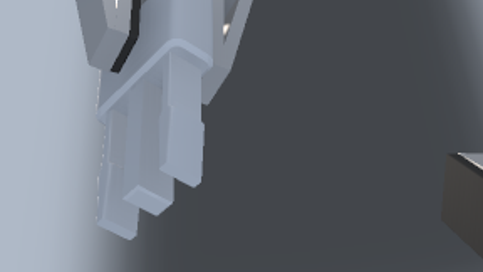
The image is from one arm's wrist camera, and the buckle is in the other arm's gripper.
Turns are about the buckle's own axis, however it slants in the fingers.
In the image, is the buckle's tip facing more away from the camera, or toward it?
toward

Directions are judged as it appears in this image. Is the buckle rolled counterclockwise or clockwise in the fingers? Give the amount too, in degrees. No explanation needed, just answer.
clockwise, 14°
